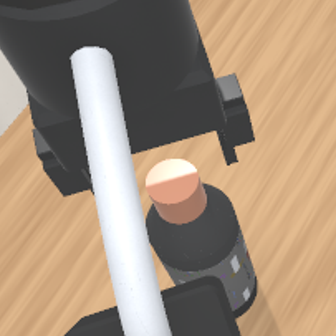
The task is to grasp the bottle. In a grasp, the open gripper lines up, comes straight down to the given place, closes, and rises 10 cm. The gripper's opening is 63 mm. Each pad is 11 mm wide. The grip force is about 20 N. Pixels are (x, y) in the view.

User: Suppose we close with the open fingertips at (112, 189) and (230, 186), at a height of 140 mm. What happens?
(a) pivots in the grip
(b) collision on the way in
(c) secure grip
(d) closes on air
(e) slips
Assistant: c
